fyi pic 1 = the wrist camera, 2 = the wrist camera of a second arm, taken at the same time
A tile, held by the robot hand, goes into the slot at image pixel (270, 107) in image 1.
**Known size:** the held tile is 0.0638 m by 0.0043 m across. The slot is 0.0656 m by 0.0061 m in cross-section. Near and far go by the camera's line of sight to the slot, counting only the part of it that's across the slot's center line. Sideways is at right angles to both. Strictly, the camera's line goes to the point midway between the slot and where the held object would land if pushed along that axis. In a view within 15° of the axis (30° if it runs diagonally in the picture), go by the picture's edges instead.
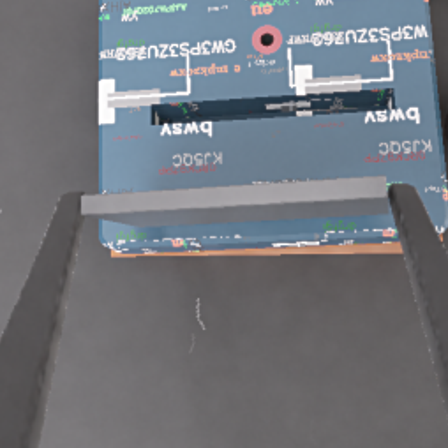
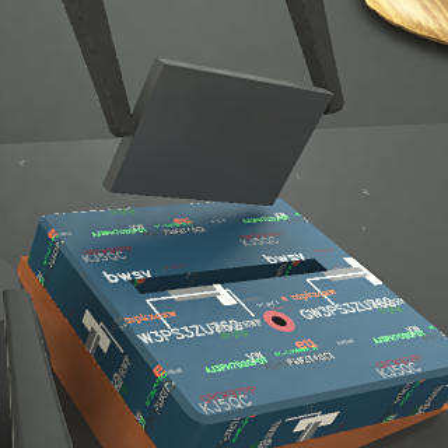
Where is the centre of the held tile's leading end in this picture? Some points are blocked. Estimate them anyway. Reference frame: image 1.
(259, 212)
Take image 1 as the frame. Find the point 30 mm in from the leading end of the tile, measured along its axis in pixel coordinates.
(233, 200)
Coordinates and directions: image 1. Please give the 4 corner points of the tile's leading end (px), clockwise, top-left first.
(139, 211), (388, 196), (389, 214), (140, 227)
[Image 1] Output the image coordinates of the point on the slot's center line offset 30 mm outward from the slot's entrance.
(265, 67)
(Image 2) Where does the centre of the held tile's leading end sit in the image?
(191, 196)
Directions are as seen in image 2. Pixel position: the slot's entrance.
(233, 275)
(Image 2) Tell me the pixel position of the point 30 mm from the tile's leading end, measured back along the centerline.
(237, 102)
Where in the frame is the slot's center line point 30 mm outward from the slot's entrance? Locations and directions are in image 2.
(279, 181)
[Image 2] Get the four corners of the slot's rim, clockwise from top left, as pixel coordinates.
(128, 279), (314, 258), (328, 270), (140, 294)
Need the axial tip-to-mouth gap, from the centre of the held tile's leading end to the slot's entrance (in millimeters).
6.3 mm
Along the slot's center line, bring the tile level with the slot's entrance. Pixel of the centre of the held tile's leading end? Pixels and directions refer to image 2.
(184, 214)
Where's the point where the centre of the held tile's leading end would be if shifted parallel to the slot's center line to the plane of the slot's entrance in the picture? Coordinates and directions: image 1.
(260, 216)
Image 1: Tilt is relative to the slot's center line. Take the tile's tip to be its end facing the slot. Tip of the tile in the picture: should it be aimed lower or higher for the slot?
lower
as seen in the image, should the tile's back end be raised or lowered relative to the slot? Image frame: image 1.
it should be raised.
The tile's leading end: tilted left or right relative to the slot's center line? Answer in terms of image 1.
Right
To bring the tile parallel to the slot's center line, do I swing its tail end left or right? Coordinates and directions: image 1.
Right
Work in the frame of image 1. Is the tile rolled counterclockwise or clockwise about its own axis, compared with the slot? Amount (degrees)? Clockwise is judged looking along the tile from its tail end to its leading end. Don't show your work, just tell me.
Clockwise, 0.6°
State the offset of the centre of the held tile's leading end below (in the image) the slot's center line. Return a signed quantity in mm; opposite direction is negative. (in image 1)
29.7
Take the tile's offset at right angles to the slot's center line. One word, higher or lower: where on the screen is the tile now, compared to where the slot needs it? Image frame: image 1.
lower
